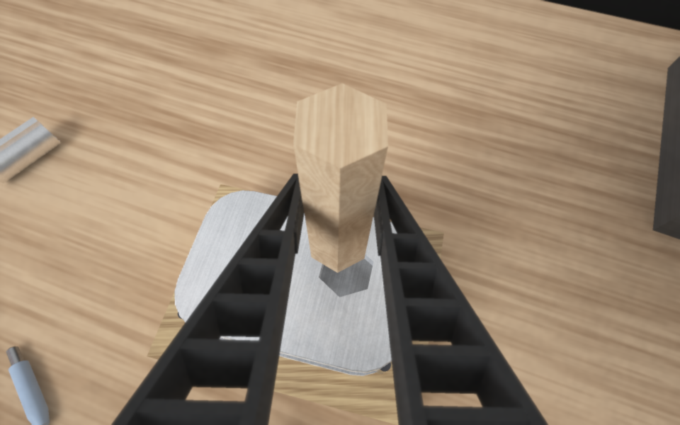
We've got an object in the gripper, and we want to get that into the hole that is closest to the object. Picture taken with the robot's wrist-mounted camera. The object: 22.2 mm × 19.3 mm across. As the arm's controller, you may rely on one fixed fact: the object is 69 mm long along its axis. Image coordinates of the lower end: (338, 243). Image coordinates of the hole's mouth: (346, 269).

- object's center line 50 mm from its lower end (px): (340, 171)
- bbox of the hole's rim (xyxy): [319, 244, 372, 296]
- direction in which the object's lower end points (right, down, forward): [-0.01, 0.44, 0.90]
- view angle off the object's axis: 21°
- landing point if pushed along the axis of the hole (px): (338, 260)
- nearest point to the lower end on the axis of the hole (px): (346, 253)
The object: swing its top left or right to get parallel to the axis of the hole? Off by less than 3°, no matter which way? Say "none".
none
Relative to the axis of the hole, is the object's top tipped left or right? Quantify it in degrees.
right, 1°
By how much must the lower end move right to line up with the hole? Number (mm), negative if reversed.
+3
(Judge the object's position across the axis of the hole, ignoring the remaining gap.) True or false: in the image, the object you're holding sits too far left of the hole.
True
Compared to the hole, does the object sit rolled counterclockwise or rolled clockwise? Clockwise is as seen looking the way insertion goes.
counterclockwise
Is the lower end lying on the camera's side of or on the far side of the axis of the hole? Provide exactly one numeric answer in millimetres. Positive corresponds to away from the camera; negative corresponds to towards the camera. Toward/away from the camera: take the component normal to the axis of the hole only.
+4
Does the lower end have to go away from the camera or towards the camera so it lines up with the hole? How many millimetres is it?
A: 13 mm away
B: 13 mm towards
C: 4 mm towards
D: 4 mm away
C
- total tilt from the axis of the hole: 1°
